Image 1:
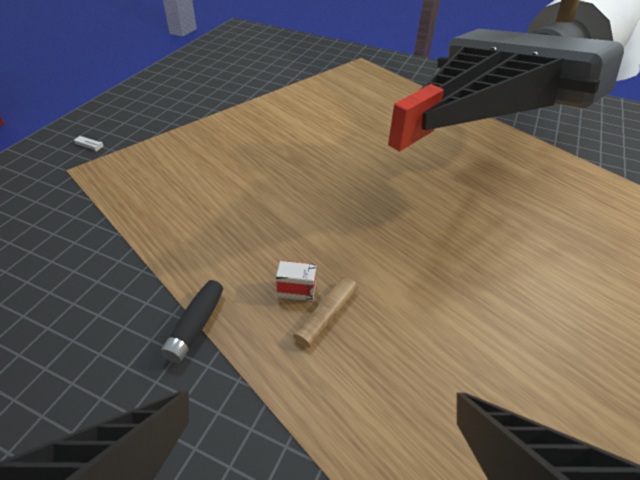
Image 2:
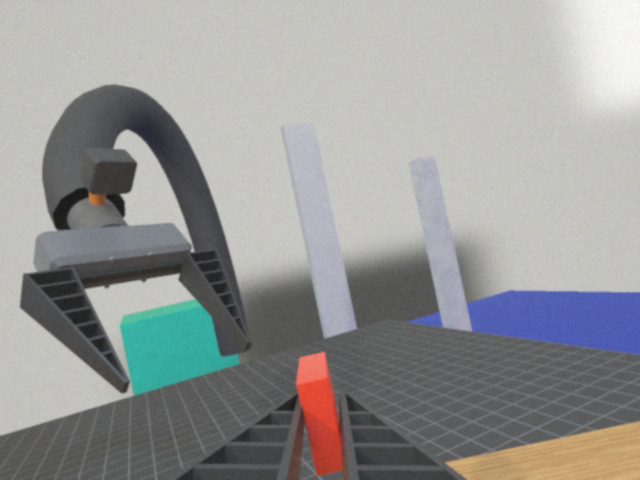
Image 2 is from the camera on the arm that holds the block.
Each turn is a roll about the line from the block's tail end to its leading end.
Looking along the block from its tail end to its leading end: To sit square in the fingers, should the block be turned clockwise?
Yes

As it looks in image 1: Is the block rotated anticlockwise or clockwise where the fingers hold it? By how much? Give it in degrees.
Clockwise, 13°

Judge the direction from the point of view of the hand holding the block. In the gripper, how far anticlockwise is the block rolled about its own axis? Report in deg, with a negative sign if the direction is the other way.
13

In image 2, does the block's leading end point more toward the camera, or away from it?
Away

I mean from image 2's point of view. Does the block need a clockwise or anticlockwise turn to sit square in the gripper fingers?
Clockwise
